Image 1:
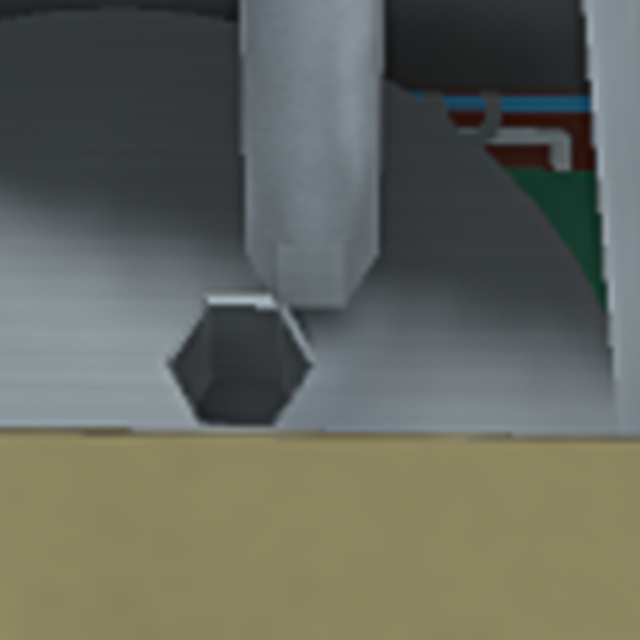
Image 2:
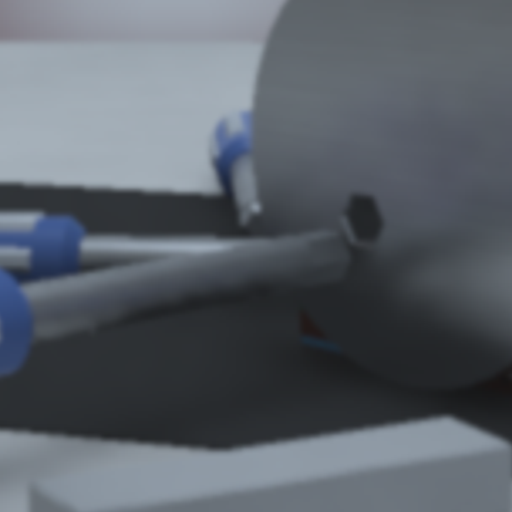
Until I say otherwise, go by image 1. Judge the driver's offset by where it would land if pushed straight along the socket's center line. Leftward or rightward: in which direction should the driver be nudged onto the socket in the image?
Leftward
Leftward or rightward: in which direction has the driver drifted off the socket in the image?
Rightward
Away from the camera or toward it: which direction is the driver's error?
Away from the camera.
